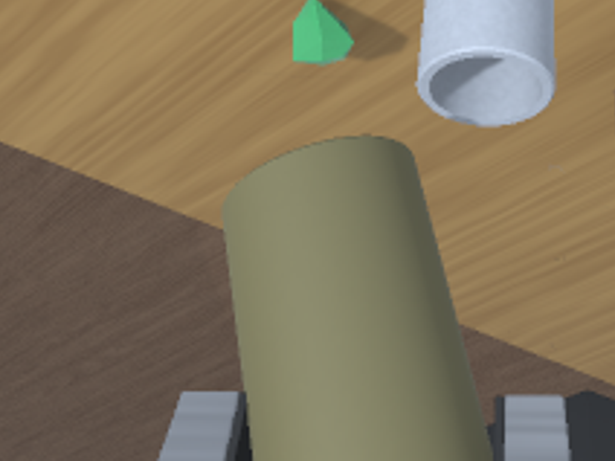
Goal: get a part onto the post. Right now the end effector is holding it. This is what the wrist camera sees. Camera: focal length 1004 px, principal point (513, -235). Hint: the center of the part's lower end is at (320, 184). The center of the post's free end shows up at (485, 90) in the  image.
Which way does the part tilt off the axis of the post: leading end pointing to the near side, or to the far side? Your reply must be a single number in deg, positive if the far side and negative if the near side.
-3.9

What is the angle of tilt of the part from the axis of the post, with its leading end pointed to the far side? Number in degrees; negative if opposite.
-3.9

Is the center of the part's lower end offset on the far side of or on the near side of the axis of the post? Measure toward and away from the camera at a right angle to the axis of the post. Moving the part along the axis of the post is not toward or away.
Far side

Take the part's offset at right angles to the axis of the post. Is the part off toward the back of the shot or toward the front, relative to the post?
Toward the back

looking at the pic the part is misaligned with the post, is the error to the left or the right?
to the left

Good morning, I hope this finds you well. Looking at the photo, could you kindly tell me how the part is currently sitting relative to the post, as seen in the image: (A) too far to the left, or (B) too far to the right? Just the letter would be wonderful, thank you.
A

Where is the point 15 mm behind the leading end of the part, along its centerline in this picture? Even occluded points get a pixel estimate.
(354, 356)

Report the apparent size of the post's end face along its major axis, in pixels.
138

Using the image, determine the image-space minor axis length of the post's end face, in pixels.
78

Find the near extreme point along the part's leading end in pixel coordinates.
(321, 139)

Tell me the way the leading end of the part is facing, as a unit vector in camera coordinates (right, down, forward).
[-0.31, -0.68, 0.66]

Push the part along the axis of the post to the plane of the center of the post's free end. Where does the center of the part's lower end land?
(336, 88)
